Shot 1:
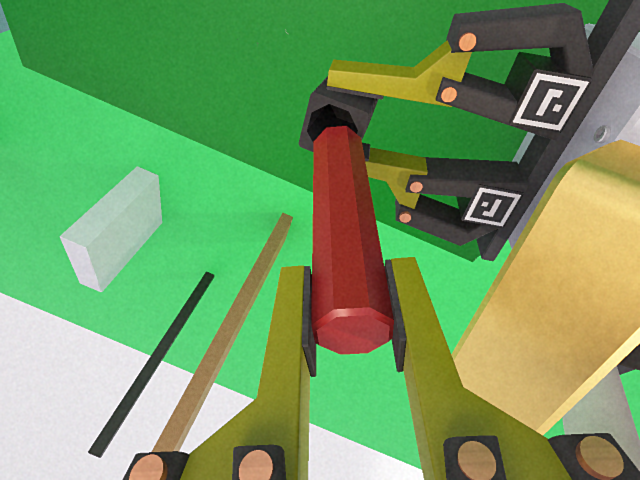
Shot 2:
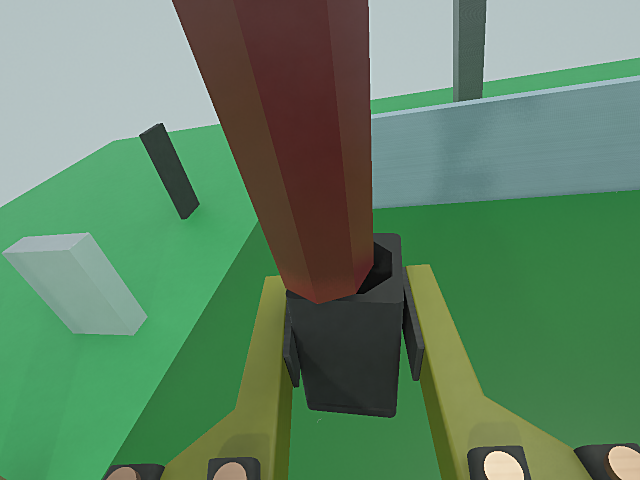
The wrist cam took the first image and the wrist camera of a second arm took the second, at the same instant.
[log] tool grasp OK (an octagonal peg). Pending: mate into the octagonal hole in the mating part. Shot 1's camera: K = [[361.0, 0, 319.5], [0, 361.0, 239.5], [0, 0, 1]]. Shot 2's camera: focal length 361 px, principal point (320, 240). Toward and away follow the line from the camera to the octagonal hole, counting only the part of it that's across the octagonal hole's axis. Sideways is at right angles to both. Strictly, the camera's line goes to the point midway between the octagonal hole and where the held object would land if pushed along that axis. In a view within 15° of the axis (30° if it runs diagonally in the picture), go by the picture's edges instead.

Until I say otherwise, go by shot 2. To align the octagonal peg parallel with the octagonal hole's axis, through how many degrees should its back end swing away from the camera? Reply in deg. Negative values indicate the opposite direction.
+16
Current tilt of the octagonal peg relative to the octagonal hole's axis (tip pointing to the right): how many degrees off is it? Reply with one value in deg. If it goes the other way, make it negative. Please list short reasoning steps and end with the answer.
Tip at (325, 264)
30 mm back along its center line: (296, 118)
If it were straight, that would be at (308, 89)
The difference has a component of 11.4 px to the left
At about 8.05 px/mm, that's 11.4 / 8.05 = 1.4 mm
Its back end leans asin(1.4 / 30) = 3° that way, so its tip points to the right
Answer: +3
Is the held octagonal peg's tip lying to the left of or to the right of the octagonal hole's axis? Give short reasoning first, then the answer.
Tip at (325, 264), octagonal hole at (347, 262)
Gap along the axis ≈ 2.6 mm
Pushed straight in, it lands at (327, 275)
Its miss has a component of 21.5 px to the left
Scale that way ≈ 5.32 px/mm
Offset = 21.5 / 5.32 = 4.0 mm
Answer: left
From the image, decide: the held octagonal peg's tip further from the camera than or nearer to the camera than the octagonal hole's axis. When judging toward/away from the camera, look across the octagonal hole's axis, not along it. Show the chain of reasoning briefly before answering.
Shot 2: tip at (325, 264), octagonal hole at (347, 262)
Shot 1: tip at (337, 147), octagonal hole at (331, 130)
Let g be the gap along the axis, d the offset away from shot 2's camera, and s the offset to the right in shot 2
s ≈ -4.0 mm
In shot 2 it looks -0.1 mm out along the axis: 0.78 g + 0.63 d + 0.02 s = -0.1
In shot 1 it looks 4.6 mm across the axis (right is positive): -0.92 d - 0.39 s = 4.6
Solving: g = 2.6 mm, d = -3.3 mm
Answer: nearer
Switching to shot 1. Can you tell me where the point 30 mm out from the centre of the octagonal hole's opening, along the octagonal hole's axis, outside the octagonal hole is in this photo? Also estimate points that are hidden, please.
(305, 172)
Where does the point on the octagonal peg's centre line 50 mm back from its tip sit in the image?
(346, 251)
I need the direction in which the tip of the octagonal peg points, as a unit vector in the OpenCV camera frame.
[-0.01, -0.69, 0.72]
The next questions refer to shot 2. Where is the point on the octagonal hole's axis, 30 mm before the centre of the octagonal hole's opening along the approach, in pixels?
(338, 100)
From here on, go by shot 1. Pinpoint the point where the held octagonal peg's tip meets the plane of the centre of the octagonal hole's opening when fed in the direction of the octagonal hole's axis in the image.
(339, 143)
